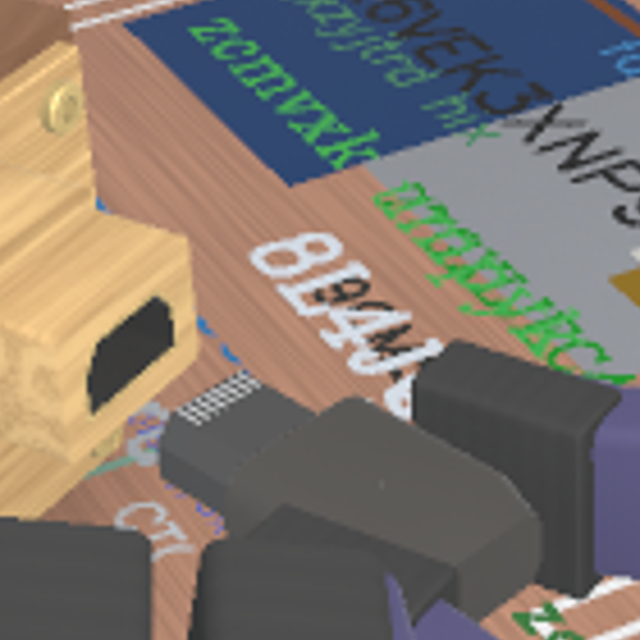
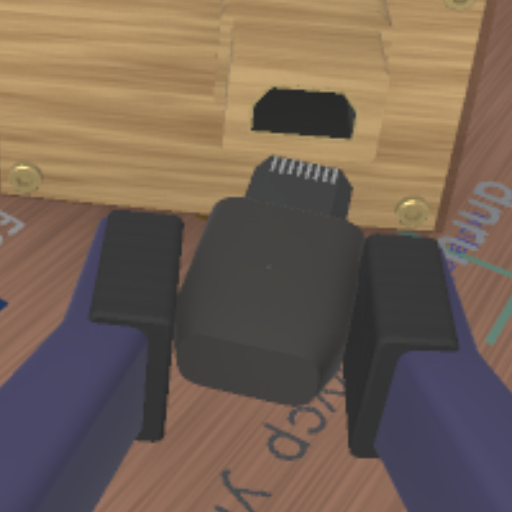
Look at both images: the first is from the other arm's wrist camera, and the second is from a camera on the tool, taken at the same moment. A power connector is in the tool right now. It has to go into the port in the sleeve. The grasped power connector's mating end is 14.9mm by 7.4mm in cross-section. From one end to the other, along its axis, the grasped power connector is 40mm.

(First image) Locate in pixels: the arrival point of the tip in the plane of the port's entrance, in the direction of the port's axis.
x=136, y=392
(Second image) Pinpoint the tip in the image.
x=303, y=181
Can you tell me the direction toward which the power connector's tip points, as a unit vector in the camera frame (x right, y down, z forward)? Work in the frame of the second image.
[0.20, -0.46, 0.86]
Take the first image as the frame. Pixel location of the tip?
x=206, y=417
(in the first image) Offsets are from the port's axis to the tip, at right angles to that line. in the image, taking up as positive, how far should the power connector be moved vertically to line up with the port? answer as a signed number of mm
+4.3 mm
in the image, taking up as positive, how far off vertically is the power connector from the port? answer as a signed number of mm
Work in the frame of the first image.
-4.3 mm
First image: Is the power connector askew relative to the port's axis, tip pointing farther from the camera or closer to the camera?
farther
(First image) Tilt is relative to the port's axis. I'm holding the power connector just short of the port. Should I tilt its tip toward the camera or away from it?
Toward the camera.
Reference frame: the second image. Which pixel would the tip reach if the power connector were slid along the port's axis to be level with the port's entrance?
x=301, y=145
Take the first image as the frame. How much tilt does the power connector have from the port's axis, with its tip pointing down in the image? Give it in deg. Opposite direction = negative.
-9
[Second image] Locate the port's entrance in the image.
x=304, y=113
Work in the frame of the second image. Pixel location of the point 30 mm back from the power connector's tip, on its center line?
x=263, y=317
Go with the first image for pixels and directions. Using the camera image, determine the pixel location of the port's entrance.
x=129, y=349
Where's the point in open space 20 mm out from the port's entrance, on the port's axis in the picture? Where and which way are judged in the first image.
x=281, y=401
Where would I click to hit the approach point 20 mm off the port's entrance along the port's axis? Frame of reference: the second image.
x=309, y=190
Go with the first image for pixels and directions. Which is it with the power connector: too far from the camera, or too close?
Too far from the camera, 4.2 mm.
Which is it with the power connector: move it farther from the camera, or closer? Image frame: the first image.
Move it closer to the camera, 4.2 mm.
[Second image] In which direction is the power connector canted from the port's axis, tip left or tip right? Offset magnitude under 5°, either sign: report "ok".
right
